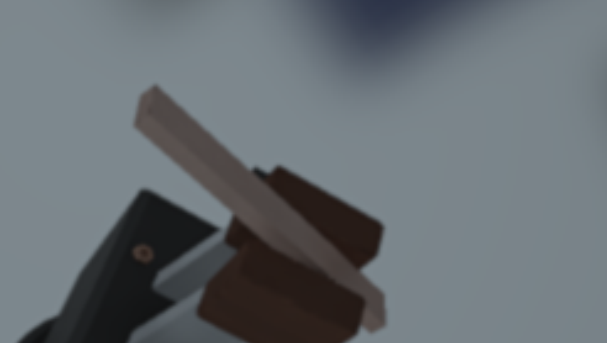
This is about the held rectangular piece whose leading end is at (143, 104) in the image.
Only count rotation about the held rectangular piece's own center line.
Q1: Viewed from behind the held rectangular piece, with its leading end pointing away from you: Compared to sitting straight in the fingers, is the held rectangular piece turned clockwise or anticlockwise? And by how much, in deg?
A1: 14 deg clockwise

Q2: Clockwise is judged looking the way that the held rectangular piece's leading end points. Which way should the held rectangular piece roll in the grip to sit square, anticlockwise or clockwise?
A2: Anticlockwise

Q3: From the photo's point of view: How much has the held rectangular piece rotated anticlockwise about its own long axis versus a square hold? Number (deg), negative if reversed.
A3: +14

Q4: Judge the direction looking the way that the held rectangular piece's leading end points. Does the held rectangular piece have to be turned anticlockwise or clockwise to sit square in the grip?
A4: Anticlockwise
